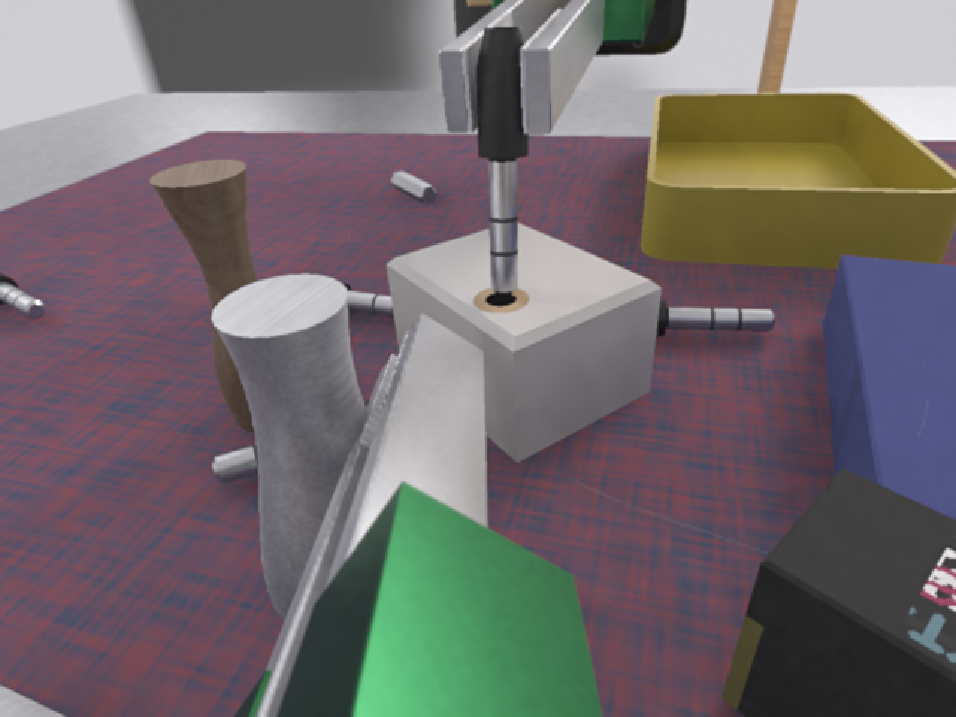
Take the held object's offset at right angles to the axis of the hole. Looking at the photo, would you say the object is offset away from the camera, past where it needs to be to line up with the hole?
Yes
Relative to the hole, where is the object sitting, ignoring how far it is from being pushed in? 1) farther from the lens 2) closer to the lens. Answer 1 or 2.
1
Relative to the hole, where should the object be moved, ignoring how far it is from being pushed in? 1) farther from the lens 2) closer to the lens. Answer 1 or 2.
2
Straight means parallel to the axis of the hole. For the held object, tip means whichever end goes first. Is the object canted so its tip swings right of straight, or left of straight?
Left
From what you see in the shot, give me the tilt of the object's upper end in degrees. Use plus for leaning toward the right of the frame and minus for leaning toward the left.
2°
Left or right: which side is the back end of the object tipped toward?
Right
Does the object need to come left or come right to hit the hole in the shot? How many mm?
Left, 0.8 mm
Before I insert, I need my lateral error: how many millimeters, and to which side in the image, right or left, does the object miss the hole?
0.8 mm, right
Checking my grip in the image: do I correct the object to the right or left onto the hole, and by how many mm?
Left, 0.8 mm
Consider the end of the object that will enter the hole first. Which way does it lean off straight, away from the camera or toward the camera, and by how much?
Toward the camera, 8°
